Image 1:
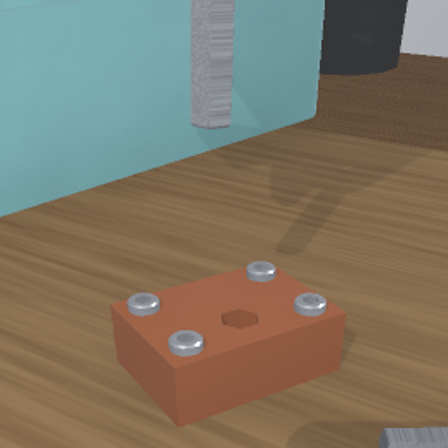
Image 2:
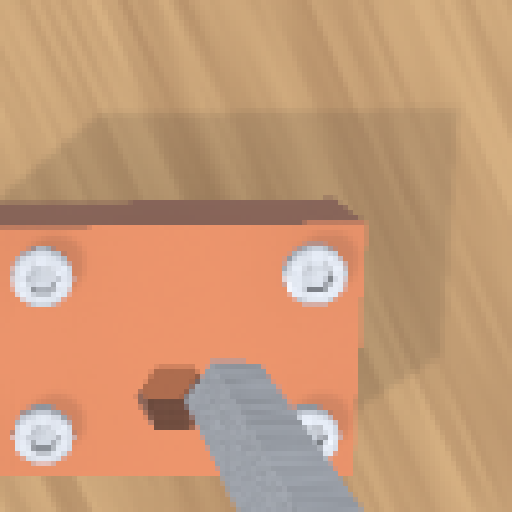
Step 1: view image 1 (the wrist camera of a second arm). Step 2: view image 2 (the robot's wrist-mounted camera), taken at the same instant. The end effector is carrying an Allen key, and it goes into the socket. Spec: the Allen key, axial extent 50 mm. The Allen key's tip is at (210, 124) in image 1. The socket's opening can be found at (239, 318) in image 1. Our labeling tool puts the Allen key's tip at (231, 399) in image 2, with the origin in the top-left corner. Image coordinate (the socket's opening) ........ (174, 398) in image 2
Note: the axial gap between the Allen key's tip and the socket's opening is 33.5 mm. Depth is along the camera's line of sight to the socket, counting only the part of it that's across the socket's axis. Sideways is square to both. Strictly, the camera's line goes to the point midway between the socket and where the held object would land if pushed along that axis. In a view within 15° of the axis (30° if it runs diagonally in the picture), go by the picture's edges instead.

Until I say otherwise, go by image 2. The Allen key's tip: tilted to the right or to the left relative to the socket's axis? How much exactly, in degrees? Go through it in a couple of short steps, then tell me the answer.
Tip at (231, 399)
20 mm back along its center line: (288, 497)
If it were straight, that would be at (276, 496)
The difference has a component of 10.4 px to the right
At about 14.26 px/mm, that's 10.4 / 14.26 = 0.7 mm
Its rear end leans asin(0.7 / 20) = 2° that way, so its tip points to the left
=> Left, 2°
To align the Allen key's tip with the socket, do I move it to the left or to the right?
Left
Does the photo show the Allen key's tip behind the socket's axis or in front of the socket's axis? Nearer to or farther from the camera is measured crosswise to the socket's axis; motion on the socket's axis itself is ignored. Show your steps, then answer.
Image 2: tip at (231, 399), socket at (174, 398)
Image 1: tip at (210, 124), socket at (239, 318)
Let g be the gap along the axis, d the offset away from image 2's camera, and s the offset to the right in image 2
s ≈ 5.1 mm
In image 2 it looks 1.6 mm out along the axis: 0.36 g + 0.93 d - 0.04 s = 1.6
In image 1 it looks 34.6 mm out along the axis: 0.88 g - 0.28 d + 0.38 s = 34.6
Solving: g = 33.6 mm, d = -11.1 mm
=> In front
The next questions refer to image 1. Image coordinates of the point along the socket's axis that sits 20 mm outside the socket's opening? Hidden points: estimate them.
(241, 221)
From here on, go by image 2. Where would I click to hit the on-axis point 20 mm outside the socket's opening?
(198, 468)
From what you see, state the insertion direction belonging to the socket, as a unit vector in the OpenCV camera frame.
[0.07, -0.23, 0.97]
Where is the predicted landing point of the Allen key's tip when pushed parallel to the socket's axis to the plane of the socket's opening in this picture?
(183, 295)
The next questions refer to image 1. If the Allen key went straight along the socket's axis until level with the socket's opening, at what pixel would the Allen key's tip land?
(213, 294)
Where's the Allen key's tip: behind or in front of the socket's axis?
Behind
